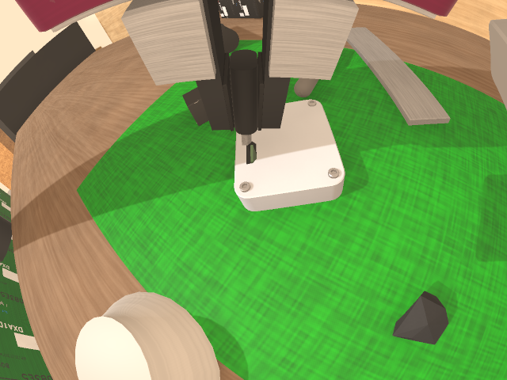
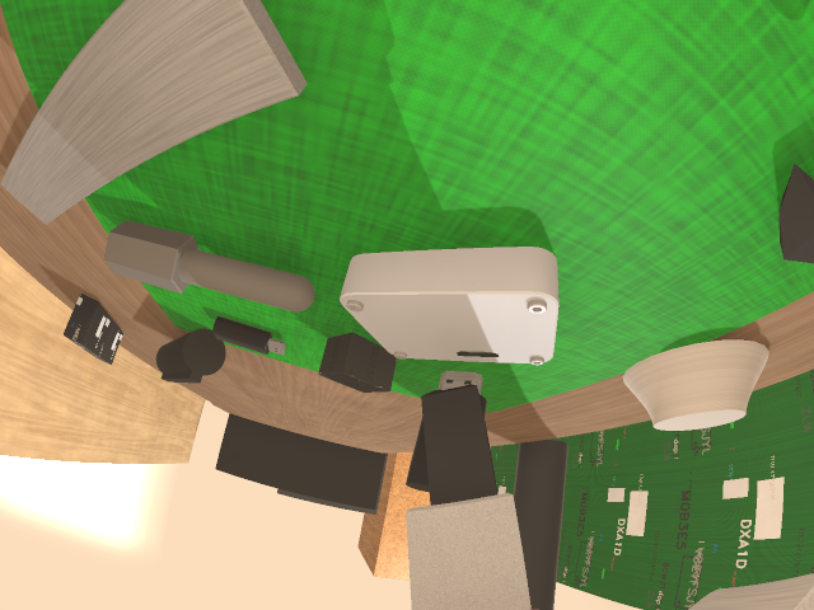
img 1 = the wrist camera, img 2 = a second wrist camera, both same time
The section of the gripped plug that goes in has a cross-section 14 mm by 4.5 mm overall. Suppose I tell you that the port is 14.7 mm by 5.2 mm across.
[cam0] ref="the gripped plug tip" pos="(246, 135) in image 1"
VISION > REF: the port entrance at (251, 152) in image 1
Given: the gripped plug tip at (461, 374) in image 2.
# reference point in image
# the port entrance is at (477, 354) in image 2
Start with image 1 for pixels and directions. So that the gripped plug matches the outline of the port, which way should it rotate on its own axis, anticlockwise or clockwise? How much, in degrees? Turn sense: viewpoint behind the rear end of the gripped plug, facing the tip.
0 degrees

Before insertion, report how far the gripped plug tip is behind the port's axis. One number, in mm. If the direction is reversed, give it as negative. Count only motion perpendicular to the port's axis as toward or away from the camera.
4.4

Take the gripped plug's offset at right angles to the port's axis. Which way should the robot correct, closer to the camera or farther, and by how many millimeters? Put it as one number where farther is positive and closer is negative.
-4.4 mm

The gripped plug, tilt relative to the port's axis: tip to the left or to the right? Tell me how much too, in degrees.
left, 13 degrees

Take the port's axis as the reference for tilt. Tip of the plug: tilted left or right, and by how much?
Left by 13°
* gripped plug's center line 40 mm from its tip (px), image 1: (243, 60)
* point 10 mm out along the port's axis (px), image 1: (245, 138)
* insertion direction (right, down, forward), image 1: [0.25, 0.51, 0.82]
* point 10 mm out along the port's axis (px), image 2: (474, 381)
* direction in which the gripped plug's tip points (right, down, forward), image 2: [0.24, -0.74, 0.62]
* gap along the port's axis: 7.6 mm
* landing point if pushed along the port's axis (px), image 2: (464, 353)
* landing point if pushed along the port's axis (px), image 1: (250, 145)

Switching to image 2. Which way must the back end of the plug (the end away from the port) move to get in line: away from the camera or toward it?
Away from the camera

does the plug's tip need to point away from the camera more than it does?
no
